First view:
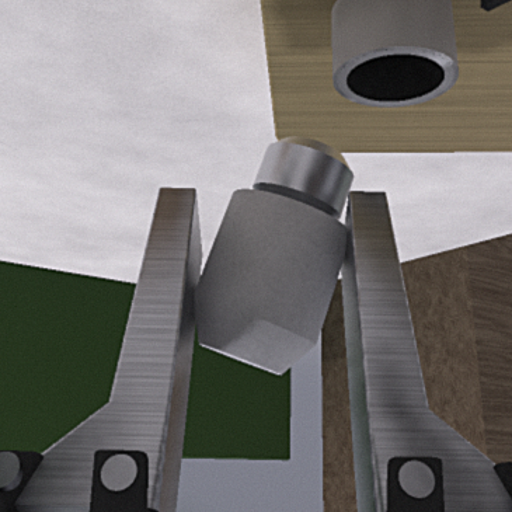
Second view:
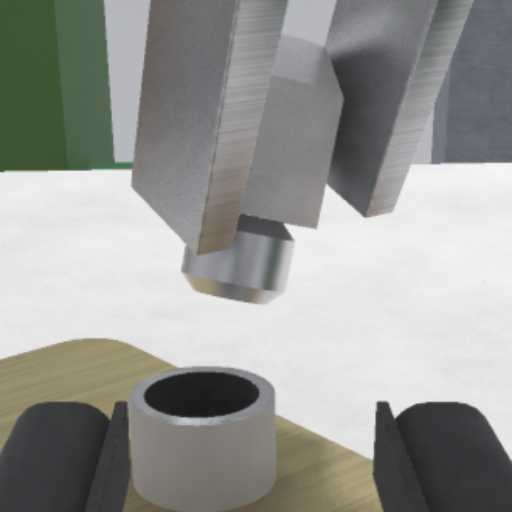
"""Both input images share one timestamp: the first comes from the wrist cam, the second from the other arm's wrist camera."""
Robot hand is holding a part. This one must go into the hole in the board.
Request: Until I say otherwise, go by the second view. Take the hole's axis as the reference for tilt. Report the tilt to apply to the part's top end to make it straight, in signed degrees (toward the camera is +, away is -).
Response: +14.8°

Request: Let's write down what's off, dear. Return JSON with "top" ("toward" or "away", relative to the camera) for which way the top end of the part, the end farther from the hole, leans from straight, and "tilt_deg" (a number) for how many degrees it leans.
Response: {"top": "away", "tilt_deg": 14.8}

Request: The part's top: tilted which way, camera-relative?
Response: Away from the camera.

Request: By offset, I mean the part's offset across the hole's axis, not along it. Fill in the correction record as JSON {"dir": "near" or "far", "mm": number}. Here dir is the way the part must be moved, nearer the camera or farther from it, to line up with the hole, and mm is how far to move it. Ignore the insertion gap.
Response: {"dir": "near", "mm": 18.4}

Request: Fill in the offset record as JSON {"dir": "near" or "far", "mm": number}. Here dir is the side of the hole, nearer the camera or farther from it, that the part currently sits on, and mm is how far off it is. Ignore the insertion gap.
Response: {"dir": "far", "mm": 18.4}

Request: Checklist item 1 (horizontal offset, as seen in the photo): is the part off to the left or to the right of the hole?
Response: Right

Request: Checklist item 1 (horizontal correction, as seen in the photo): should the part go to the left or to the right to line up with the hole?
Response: Left

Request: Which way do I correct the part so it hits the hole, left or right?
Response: left

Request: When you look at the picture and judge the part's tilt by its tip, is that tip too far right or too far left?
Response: The tip is too far left.
